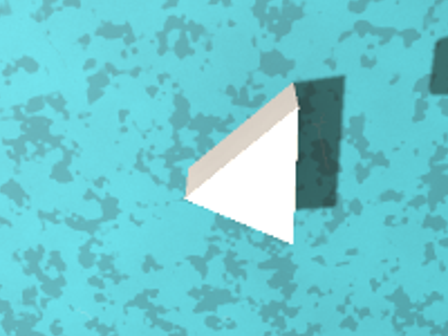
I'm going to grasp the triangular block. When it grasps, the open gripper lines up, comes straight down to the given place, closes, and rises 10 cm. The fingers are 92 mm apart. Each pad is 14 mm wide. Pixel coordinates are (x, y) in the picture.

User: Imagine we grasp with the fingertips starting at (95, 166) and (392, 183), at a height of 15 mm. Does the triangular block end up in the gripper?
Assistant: Yes.
